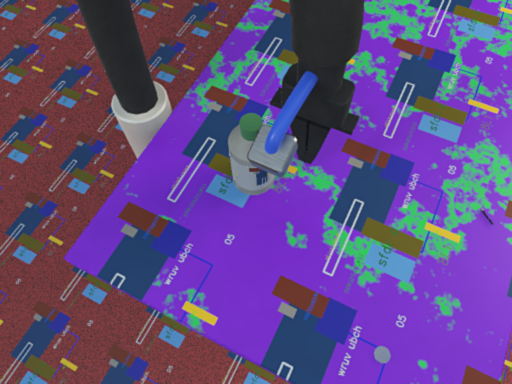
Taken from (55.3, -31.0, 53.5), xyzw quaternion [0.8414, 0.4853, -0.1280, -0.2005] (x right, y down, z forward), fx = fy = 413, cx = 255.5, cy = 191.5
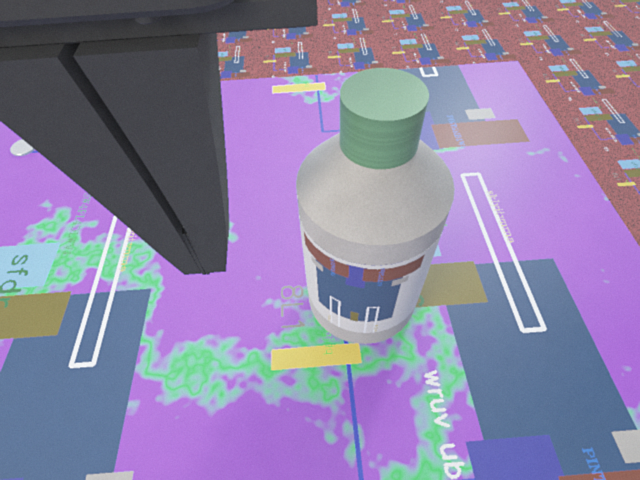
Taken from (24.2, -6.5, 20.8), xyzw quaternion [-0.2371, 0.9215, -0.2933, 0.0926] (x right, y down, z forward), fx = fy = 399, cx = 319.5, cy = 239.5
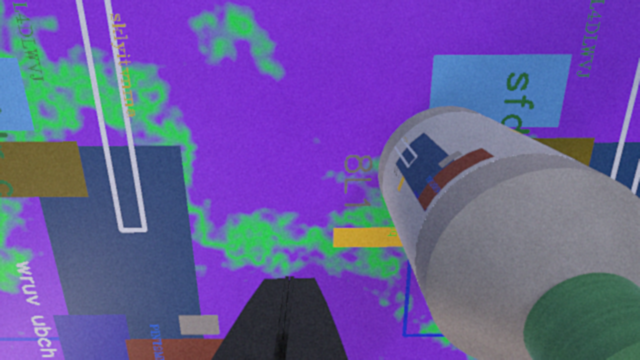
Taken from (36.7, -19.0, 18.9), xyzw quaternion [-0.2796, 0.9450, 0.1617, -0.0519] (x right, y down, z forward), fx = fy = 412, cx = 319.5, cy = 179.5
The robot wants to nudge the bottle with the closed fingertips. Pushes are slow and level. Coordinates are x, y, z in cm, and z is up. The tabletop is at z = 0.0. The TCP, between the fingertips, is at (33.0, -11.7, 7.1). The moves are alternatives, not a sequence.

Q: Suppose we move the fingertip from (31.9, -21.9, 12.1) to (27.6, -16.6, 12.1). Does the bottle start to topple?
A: Yes.

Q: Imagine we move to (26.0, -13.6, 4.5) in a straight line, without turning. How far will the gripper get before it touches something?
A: About 3.5 cm

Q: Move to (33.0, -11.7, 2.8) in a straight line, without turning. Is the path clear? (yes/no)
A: yes

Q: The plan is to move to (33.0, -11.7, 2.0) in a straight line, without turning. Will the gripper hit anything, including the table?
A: No

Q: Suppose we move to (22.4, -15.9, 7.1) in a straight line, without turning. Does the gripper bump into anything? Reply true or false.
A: true
